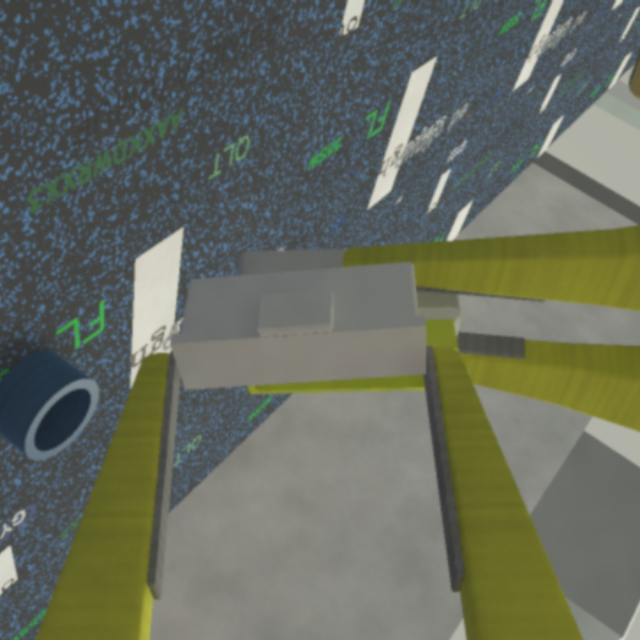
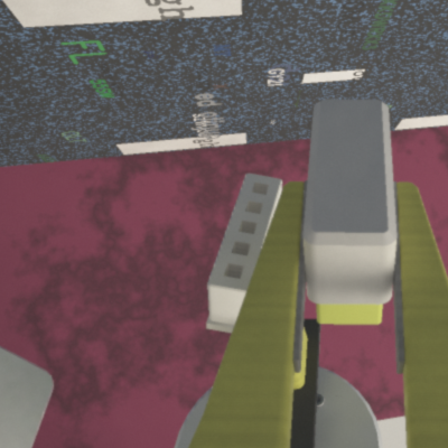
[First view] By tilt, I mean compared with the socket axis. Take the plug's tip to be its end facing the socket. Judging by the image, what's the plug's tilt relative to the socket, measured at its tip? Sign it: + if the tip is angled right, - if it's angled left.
2°

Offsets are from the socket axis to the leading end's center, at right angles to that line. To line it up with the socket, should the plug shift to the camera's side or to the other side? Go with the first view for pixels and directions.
the other side

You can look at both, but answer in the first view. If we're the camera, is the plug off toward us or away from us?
toward us

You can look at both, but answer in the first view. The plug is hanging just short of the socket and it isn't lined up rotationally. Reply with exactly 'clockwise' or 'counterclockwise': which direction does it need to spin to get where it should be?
clockwise

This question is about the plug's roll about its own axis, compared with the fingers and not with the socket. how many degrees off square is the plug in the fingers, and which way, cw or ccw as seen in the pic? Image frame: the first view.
6° ccw

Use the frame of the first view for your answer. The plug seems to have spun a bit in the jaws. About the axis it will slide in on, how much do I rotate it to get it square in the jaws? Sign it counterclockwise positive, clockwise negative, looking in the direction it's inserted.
-6°

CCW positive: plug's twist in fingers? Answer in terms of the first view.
+6°

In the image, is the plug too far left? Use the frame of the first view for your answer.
Yes

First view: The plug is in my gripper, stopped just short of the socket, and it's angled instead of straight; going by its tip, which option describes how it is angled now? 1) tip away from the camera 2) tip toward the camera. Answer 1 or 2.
1

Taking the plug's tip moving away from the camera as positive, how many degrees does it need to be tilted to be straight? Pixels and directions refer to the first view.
-8°
